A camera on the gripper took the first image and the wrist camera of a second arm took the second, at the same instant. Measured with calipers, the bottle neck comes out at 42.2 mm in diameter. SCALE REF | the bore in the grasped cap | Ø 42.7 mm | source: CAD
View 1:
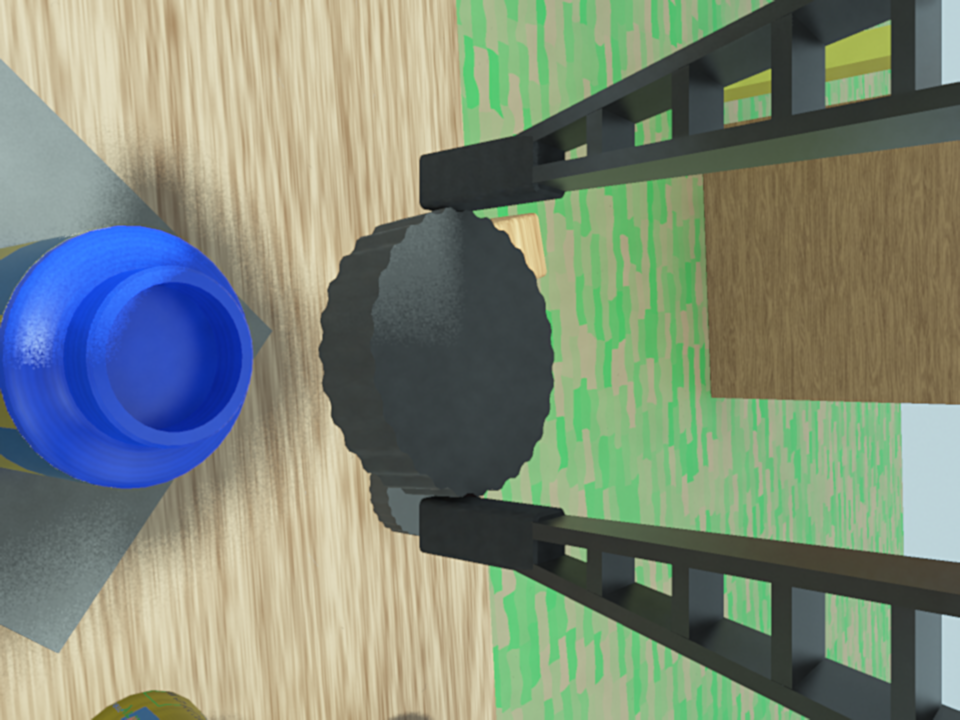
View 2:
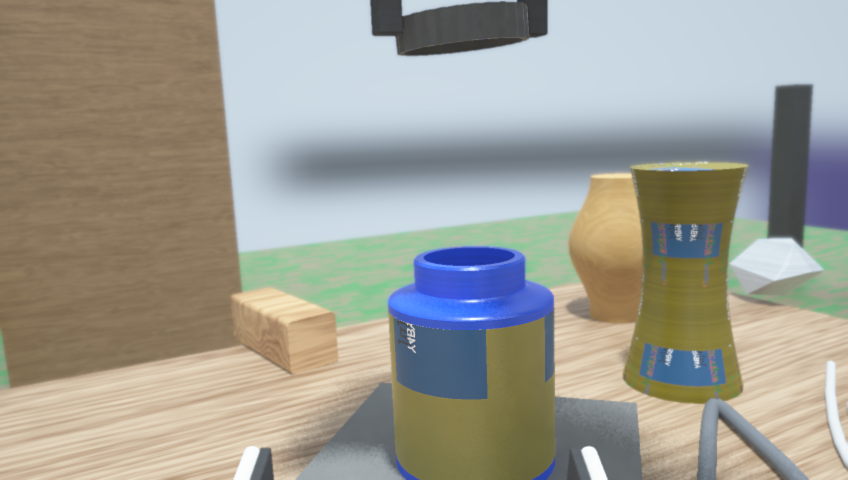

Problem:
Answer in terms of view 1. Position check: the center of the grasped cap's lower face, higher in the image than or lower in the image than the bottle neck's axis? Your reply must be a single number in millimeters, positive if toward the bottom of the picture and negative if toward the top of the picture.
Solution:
0
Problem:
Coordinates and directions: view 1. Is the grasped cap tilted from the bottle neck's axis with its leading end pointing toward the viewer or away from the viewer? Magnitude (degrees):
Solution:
0°
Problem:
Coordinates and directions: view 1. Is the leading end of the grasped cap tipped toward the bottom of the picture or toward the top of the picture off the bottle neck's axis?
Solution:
down
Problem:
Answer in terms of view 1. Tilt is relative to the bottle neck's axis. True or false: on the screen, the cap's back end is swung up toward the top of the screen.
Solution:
True
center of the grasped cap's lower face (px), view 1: (424,356)
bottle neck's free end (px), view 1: (178,357)
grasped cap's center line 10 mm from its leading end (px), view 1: (469,352)
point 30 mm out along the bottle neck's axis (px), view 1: (259,356)
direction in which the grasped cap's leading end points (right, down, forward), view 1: [-0.78, 0.07, 0.62]
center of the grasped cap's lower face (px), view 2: (462,47)
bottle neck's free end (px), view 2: (468,256)
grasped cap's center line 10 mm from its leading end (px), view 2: (459,18)
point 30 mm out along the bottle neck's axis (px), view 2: (466,176)
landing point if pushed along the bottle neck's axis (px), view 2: (469,255)
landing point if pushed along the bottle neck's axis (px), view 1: (178,357)
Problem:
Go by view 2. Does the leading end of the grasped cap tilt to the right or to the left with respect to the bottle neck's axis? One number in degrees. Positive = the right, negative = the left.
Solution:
4
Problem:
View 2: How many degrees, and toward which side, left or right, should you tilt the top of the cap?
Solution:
4 degrees, right
